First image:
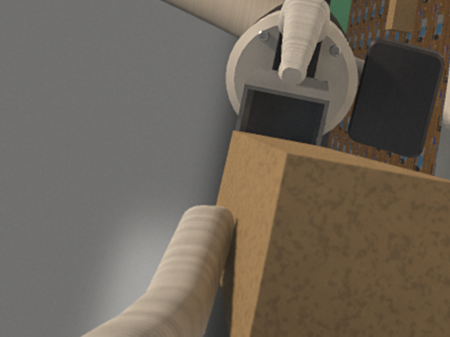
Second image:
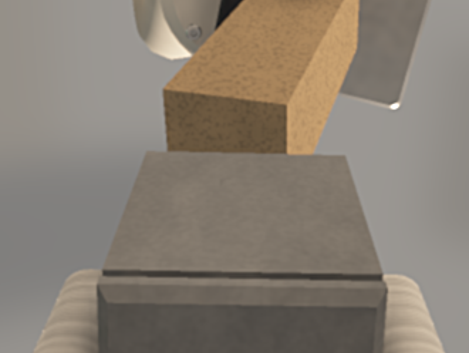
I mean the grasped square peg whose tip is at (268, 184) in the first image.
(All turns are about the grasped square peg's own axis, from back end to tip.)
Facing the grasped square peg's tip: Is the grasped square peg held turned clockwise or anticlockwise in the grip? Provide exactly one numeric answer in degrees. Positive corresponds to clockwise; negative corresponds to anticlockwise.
-9
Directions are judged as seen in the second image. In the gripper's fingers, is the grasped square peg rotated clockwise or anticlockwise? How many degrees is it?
Anticlockwise, 9°
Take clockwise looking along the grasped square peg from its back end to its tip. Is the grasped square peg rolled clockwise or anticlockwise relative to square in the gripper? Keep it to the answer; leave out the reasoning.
Clockwise
